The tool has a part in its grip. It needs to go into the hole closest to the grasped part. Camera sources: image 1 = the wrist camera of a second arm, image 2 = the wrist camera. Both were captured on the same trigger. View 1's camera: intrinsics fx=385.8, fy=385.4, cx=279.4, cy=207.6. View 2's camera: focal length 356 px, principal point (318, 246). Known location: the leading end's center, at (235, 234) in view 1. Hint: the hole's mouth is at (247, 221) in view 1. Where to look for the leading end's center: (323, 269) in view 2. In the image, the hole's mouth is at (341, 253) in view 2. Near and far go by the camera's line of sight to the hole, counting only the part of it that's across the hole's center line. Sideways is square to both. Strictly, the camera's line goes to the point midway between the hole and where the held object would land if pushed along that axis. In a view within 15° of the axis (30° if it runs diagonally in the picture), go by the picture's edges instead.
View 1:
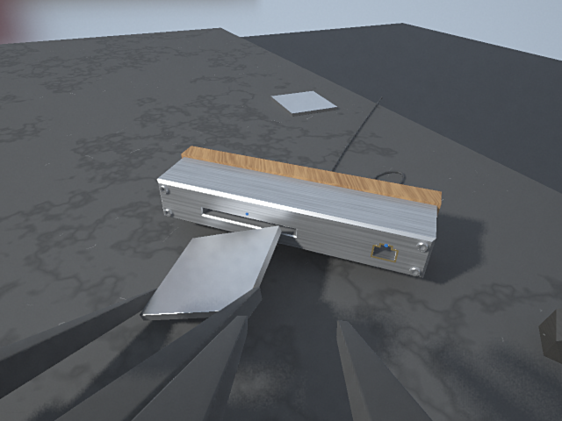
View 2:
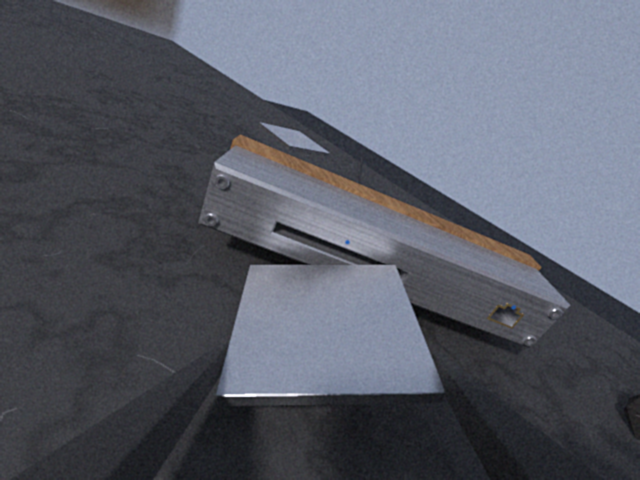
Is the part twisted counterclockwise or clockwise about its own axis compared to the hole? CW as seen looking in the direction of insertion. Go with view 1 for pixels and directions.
Counterclockwise
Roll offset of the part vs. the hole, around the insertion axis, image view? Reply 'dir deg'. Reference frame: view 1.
ccw 21
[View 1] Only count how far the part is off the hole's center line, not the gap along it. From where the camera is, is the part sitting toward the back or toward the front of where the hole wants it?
back
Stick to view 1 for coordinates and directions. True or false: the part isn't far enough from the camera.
False
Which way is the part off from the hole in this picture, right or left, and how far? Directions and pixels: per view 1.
Left, 1.5 mm
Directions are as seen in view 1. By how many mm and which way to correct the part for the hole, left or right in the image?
1.5 mm right
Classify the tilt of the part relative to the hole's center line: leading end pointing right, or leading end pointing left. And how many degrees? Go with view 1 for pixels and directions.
5° left
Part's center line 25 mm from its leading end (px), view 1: (220, 261)
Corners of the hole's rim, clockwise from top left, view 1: (201, 208), (295, 229), (295, 236), (202, 214)
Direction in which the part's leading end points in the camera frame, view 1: [0.25, -0.55, 0.80]
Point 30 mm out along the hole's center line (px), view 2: (341, 292)
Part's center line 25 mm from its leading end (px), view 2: (325, 306)
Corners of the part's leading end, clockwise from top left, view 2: (250, 264), (395, 264), (393, 273), (251, 273)
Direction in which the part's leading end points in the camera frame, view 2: [-0.03, -0.49, 0.87]
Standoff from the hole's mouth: 6.6 mm
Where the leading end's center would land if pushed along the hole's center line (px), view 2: (323, 261)
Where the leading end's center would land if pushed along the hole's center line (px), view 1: (239, 228)
